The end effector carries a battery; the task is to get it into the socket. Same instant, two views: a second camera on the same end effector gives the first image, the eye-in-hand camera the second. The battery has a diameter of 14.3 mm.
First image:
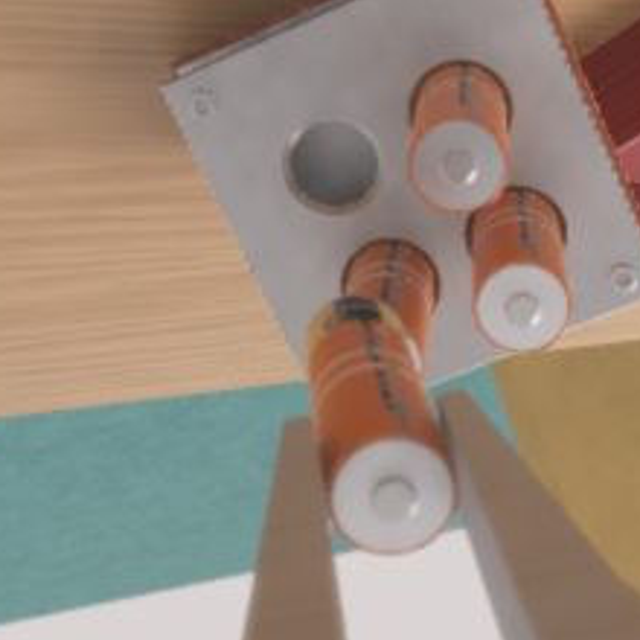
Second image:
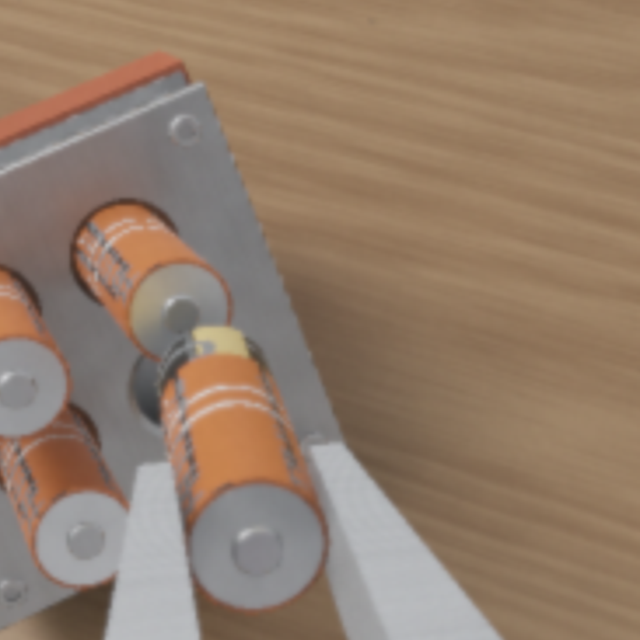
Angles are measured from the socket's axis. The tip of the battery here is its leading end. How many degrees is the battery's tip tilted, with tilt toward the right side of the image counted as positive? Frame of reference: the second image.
9°
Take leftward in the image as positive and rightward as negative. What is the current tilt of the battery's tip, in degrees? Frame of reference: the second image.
-9°
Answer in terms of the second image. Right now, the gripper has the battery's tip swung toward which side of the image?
Right
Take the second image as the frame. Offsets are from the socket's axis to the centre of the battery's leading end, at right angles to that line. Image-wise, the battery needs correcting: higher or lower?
Lower
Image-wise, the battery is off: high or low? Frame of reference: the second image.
High
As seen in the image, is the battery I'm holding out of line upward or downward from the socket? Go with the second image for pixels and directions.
upward
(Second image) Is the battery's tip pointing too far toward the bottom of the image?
No
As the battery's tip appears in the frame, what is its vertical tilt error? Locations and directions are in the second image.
Tip tilted up
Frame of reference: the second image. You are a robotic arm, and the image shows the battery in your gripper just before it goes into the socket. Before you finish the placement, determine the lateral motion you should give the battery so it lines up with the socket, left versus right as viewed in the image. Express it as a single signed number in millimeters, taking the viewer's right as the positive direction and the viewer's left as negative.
+6.1 mm
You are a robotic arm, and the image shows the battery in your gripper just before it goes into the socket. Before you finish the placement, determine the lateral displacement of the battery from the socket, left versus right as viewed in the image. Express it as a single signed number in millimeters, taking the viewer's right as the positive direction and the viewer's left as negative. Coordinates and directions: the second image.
-6.1 mm
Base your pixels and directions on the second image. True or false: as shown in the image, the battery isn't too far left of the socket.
False
